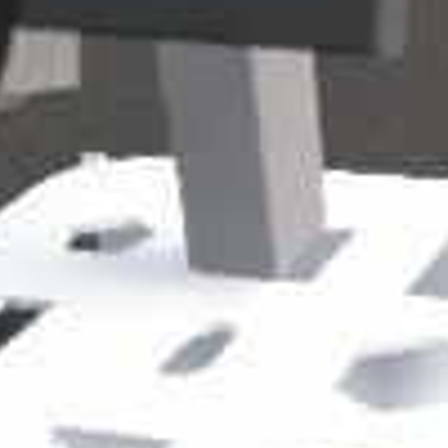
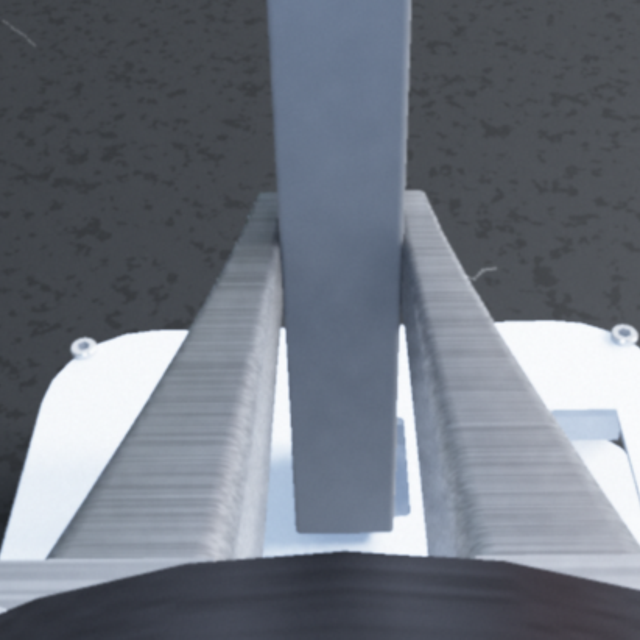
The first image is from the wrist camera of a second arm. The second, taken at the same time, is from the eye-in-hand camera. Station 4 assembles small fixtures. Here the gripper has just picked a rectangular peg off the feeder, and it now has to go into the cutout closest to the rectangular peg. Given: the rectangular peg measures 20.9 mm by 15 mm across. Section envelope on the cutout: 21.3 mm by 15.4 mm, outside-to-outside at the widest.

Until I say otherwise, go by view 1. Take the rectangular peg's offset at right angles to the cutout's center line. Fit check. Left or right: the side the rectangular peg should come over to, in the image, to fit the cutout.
Right
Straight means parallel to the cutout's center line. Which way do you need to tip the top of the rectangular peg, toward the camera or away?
away
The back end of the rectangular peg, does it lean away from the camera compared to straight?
No
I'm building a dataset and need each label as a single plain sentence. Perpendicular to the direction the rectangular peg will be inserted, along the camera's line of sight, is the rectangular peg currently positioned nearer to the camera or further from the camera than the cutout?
It is positioned nearer to the camera.
